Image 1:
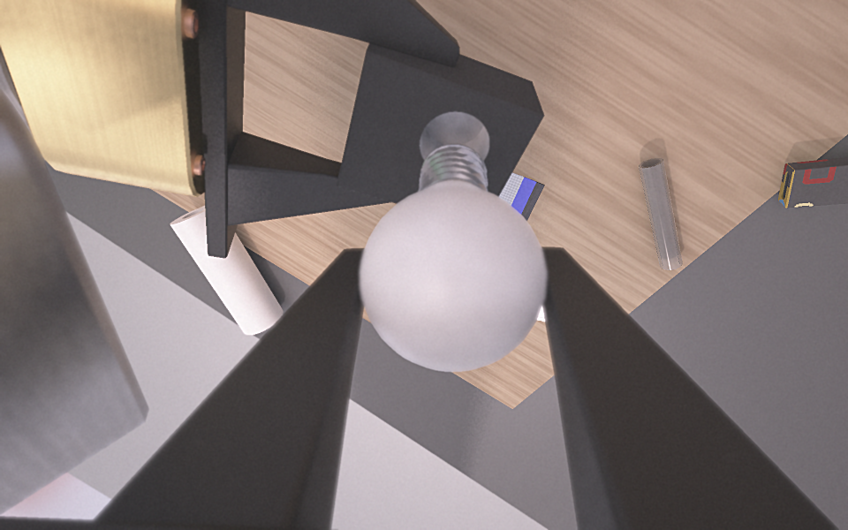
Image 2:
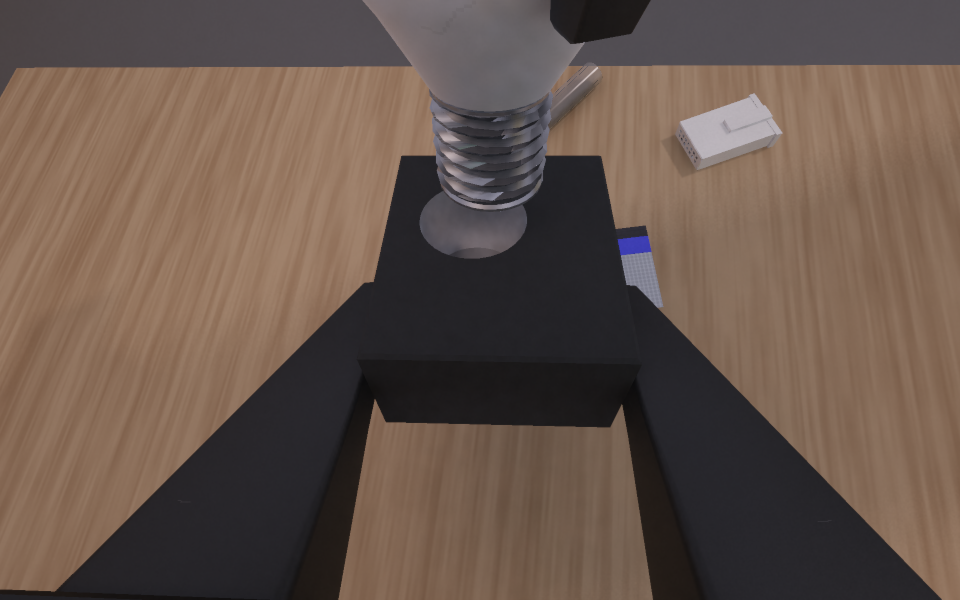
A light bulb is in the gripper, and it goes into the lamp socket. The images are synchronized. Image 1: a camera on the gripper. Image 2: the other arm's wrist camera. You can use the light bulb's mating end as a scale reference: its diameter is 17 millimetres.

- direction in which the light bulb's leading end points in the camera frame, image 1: [0.06, -0.70, 0.71]
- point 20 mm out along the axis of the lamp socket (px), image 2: (468, 111)

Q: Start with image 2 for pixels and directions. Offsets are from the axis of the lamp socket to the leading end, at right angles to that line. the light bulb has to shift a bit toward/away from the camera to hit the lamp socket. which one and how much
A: toward, 1 mm

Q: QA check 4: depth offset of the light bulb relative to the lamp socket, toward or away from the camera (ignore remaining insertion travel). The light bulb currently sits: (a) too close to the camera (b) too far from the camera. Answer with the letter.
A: b
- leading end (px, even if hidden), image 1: (453, 171)
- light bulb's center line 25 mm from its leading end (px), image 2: (490, 7)

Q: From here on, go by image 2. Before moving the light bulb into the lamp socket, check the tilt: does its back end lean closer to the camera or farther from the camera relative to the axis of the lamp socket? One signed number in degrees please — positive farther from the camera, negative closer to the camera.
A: -1

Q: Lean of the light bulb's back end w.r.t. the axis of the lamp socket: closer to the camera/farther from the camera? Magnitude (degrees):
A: closer, 1°

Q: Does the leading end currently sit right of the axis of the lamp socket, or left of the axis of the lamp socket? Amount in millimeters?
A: right, 3 mm

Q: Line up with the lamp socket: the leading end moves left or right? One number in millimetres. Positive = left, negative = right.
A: 3
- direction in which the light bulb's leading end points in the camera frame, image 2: [0.02, 0.59, 0.80]
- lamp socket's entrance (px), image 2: (473, 218)
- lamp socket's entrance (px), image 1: (454, 145)
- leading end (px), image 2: (490, 178)
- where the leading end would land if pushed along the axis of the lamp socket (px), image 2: (491, 215)
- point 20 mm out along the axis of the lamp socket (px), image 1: (455, 188)

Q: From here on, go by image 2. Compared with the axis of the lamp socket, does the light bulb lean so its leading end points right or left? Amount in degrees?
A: 0°
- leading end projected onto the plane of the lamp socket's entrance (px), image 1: (453, 156)

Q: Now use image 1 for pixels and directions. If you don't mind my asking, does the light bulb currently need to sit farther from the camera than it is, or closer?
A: closer
